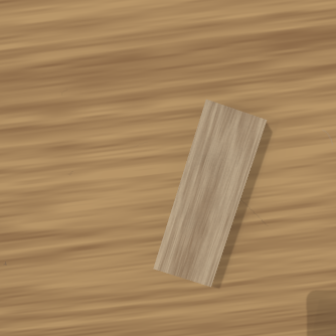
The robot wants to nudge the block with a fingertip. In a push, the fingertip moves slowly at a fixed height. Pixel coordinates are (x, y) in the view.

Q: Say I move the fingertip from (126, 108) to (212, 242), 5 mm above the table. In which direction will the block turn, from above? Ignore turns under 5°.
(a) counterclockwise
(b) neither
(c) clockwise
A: a
